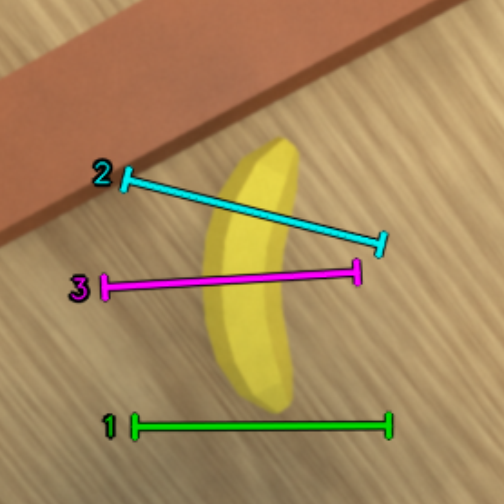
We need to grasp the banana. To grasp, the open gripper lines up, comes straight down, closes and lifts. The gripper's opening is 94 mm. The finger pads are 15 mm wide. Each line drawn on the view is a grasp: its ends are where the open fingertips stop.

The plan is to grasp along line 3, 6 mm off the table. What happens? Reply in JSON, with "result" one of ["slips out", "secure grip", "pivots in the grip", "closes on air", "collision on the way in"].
{"result": "secure grip"}
